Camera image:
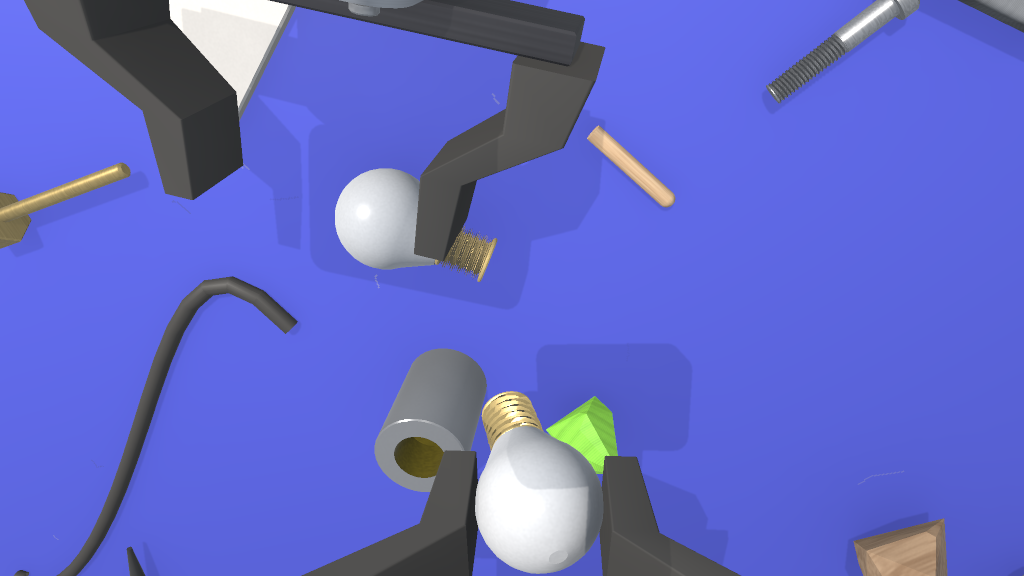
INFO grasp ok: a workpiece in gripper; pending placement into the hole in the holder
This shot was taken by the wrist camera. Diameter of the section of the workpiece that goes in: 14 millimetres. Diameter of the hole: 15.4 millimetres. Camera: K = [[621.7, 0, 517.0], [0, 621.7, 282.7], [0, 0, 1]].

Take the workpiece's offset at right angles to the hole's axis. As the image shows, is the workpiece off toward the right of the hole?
Yes
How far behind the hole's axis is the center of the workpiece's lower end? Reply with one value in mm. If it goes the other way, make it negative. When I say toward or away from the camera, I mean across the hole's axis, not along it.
-29.8
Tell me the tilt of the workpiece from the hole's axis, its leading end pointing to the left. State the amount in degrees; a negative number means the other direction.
21
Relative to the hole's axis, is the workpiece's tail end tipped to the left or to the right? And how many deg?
21° right
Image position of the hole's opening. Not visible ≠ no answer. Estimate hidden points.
[419, 457]
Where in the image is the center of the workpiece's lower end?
[506, 410]
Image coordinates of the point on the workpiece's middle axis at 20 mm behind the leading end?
[526, 466]
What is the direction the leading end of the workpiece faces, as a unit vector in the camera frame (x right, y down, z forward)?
[-0.25, -0.48, 0.84]
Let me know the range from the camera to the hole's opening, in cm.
19.0 cm
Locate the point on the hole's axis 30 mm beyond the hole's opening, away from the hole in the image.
[389, 541]
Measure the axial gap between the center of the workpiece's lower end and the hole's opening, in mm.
5.9
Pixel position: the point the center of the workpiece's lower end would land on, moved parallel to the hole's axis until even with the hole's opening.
[509, 397]
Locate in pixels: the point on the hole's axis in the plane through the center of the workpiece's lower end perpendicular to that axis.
[414, 472]
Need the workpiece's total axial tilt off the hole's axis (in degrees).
21
